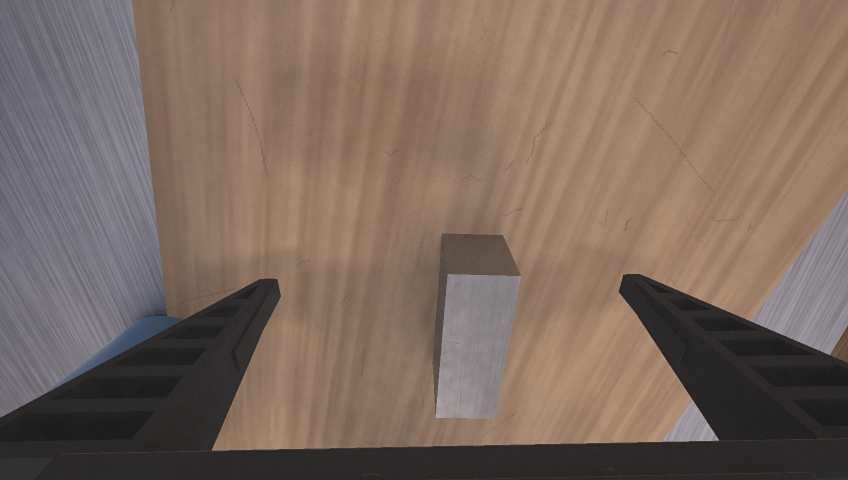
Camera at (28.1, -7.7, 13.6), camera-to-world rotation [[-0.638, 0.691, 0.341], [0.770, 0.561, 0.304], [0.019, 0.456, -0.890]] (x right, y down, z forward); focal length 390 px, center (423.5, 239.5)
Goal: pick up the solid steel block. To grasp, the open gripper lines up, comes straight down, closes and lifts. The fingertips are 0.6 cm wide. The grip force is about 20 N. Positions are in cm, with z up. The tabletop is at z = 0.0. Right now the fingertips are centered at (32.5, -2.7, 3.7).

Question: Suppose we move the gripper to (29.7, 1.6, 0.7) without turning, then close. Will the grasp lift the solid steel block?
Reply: No

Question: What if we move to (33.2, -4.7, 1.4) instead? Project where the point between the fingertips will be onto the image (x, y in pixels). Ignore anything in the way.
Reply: (389, 232)

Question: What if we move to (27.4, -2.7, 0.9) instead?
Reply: (549, 134)

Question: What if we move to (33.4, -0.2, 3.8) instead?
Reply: (491, 344)

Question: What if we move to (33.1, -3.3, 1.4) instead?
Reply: (423, 250)

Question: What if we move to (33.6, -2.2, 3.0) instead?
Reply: (437, 302)

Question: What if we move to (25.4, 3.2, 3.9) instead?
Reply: (773, 233)

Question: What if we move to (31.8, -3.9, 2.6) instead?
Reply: (435, 231)
